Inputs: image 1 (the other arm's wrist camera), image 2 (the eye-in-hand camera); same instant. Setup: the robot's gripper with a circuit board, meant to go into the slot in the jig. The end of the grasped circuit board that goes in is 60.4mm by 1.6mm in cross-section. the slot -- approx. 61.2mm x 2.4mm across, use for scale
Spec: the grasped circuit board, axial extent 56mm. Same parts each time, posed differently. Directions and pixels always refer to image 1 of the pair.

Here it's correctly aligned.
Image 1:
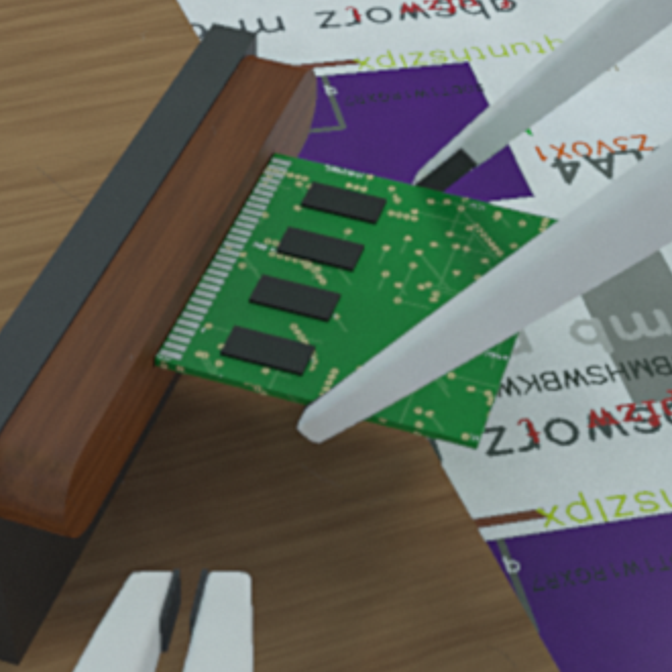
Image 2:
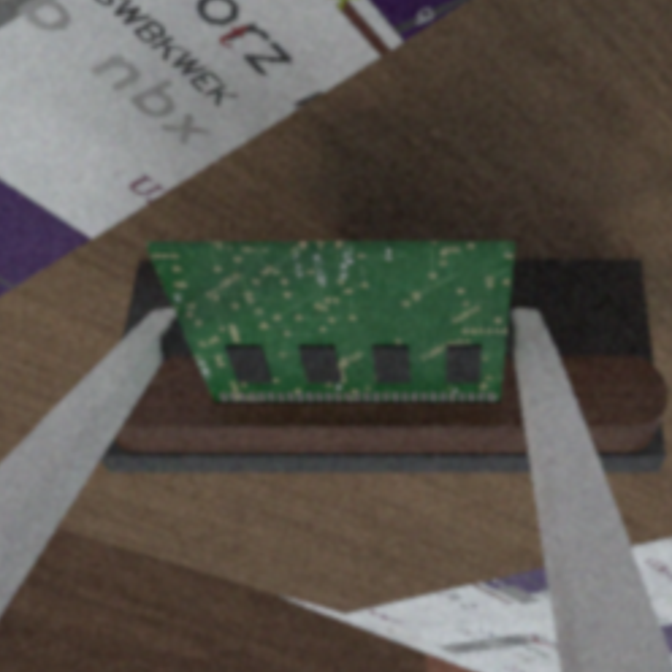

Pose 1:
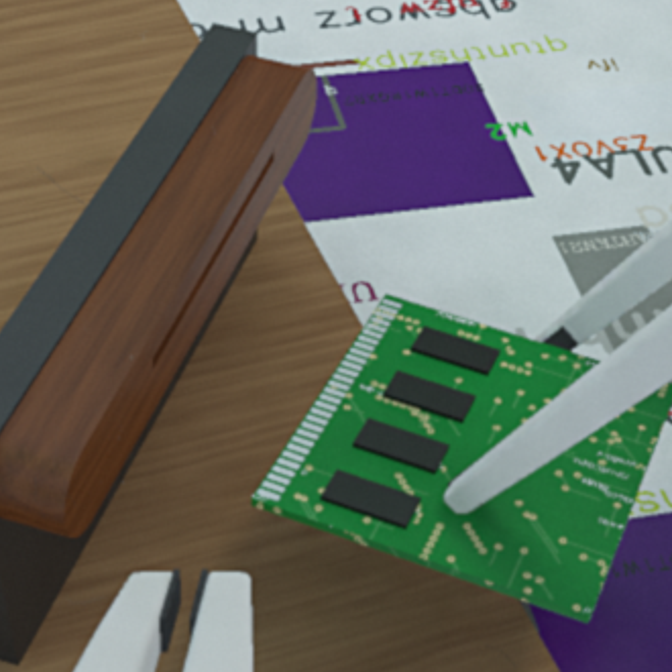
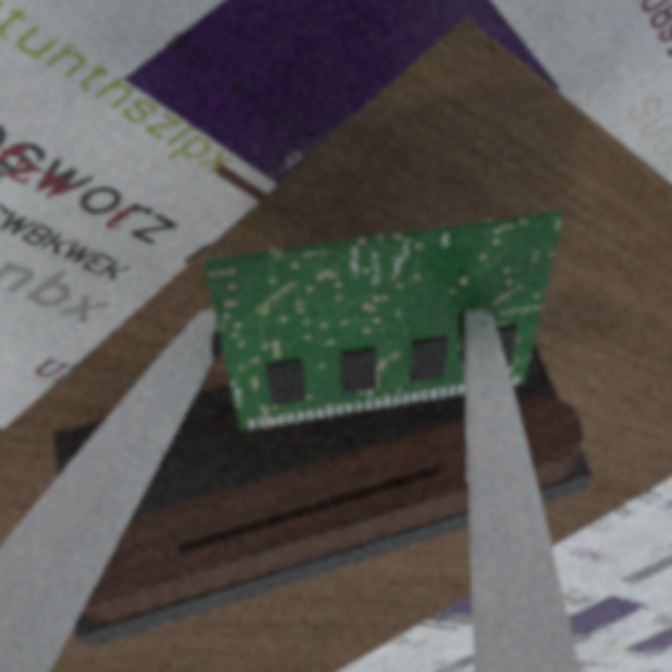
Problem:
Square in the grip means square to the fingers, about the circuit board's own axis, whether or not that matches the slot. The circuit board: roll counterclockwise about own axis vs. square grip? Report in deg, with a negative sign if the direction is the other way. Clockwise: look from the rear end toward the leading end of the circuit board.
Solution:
13
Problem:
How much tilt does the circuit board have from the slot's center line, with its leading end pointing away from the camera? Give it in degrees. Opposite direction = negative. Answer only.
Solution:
3
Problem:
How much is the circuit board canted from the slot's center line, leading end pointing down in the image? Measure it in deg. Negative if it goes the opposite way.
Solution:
-3
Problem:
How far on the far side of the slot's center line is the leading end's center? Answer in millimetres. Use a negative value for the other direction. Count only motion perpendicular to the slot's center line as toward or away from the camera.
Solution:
-10.3
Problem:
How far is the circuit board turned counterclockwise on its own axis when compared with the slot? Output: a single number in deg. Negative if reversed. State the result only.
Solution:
-5
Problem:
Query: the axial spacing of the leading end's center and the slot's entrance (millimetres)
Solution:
27.0 mm
